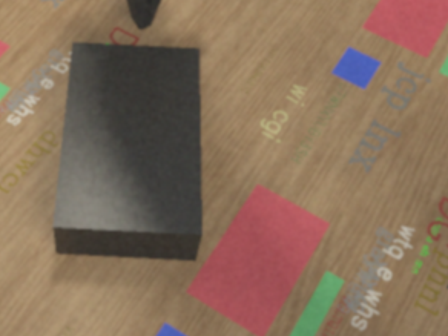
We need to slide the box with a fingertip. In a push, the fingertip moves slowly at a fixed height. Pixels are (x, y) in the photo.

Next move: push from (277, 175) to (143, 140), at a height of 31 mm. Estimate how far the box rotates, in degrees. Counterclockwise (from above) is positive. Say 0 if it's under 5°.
0
